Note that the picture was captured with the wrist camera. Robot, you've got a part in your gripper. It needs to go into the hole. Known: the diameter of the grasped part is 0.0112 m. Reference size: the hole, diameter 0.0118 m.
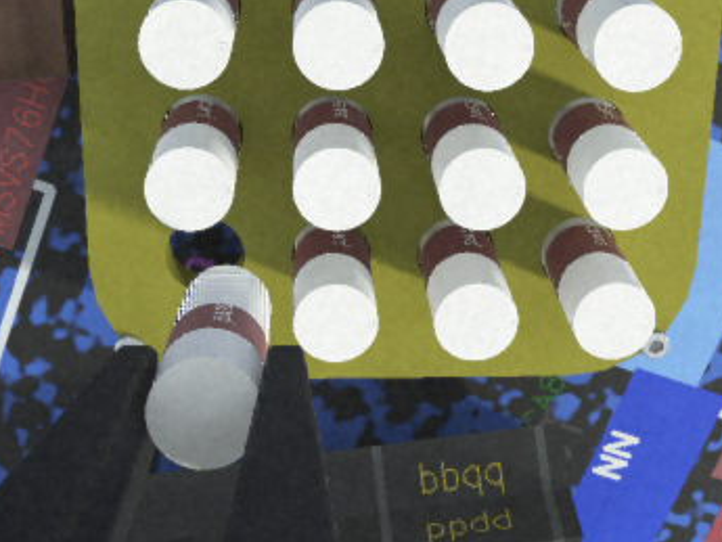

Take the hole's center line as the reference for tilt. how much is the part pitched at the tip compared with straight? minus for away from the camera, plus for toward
-10.6°

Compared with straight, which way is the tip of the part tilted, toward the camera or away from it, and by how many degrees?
Away from the camera, 10.6°

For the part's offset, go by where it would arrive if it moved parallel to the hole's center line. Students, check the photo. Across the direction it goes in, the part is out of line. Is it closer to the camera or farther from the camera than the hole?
Closer

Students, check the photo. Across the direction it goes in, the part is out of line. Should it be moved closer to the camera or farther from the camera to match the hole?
Farther

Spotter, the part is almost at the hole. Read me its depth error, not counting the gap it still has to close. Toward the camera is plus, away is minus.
+4.9 mm

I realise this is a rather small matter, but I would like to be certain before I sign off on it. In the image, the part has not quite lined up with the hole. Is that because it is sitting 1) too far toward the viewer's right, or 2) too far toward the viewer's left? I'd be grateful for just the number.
1

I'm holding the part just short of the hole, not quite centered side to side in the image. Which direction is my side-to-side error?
Rightward.
